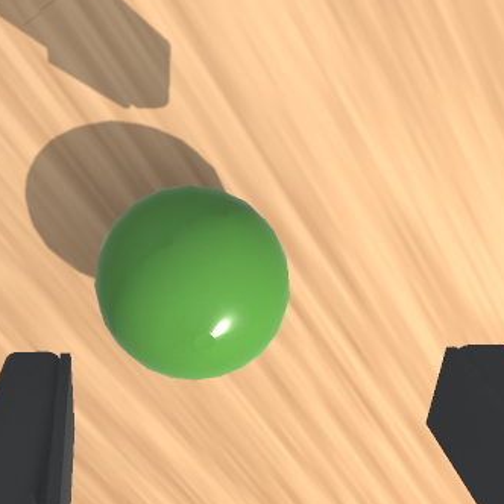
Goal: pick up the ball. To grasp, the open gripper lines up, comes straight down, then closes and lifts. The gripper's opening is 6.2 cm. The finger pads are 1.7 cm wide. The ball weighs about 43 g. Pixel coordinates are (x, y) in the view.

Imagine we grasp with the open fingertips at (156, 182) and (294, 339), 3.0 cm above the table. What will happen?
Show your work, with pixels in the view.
Way in: clear.
The fingers overlap it by 2.1 cm from their tips.
Width at the pads: 4.9 cm
Once gripped, the pads press on it about 15° from head-on.
Weight: about 43 g
Center of mass: (190, 280), 1.2 cm horizontally from the middle of where it's gripped
The pads can hold that.
Answer: It's held firmly, and lifts cleanly.
